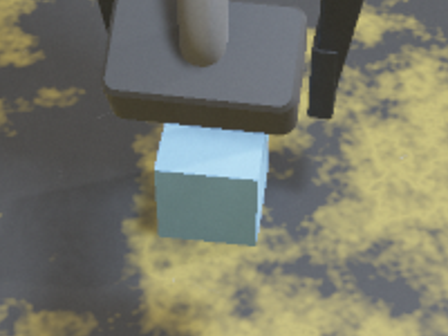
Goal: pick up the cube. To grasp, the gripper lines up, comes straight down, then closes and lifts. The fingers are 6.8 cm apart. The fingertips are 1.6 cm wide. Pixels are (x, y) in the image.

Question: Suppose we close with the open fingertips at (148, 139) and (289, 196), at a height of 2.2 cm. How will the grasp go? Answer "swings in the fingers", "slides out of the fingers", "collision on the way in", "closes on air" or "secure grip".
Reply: secure grip
